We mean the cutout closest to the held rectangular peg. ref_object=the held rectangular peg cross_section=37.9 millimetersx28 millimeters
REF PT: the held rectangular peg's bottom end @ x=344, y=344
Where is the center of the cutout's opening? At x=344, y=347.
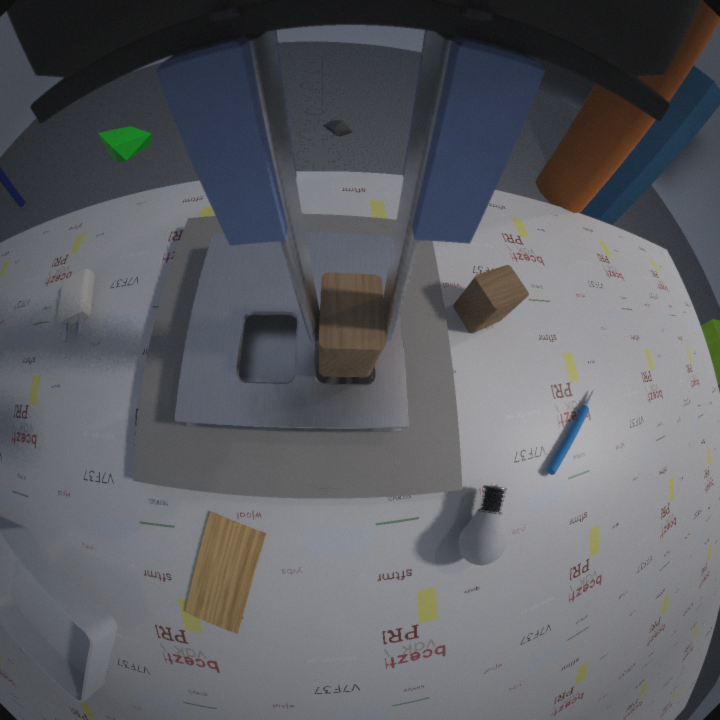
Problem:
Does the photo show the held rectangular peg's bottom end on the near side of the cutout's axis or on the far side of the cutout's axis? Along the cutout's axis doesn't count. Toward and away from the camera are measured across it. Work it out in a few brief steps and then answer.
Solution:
Bottom at x=344, y=344, cutout at x=344, y=347
Gap along the axis ≈ 1.6 mm
Pushed straight in, it lands at x=344, y=345
Its miss has a component of 2.3 px to the far side
Scale that way ≈ 1.66 px/mm
Offset = 2.3 / 1.66 = 1.4 mm
Answer: far side
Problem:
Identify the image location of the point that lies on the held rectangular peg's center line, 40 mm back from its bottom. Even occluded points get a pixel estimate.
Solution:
x=352, y=309
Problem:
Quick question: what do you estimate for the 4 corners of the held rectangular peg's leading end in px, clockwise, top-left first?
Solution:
x=320, y=313, x=368, y=314, x=370, y=377, x=318, y=376
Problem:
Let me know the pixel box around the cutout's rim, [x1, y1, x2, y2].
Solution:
[315, 313, 373, 383]
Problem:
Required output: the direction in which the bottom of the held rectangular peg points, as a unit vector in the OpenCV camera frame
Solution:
[-0.13, 0.33, 0.93]
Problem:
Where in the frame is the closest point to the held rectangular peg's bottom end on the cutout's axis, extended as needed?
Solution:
x=345, y=346
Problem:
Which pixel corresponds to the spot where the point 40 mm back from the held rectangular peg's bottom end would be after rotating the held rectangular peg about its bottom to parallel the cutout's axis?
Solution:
x=352, y=309
